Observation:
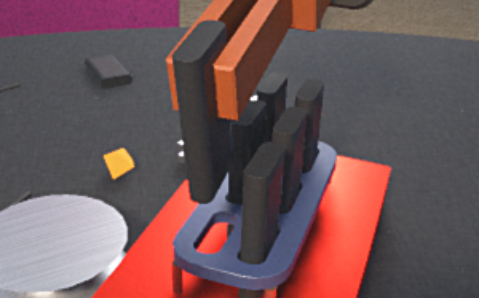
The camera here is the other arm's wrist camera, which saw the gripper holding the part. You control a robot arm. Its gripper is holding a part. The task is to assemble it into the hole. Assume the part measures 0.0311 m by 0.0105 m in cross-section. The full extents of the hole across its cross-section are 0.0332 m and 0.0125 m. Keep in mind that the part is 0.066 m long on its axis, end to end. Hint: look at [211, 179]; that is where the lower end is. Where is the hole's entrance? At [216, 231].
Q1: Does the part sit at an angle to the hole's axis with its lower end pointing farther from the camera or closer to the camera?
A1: farther
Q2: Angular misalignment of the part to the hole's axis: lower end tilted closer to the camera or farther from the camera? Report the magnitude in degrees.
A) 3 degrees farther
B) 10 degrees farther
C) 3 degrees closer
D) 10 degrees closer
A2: B
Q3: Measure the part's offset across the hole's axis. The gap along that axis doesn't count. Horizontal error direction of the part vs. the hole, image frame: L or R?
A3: L
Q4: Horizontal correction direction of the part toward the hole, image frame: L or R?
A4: R
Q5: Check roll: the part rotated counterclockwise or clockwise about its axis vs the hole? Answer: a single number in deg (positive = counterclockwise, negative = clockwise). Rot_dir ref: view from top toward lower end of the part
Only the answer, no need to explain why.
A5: 0
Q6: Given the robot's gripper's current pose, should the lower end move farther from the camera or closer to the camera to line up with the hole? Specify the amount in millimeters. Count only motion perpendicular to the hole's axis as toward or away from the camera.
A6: 7 mm farther
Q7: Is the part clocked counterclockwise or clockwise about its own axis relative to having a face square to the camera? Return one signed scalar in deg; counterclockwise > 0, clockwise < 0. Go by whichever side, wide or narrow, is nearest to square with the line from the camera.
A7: -24
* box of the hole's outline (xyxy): [193, 211, 238, 253]
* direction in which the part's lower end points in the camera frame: [0.09, 0.65, 0.75]
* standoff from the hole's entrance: 32 mm
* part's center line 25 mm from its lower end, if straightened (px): [211, 125]
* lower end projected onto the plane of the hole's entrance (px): [211, 240]
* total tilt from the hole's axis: 11 degrees
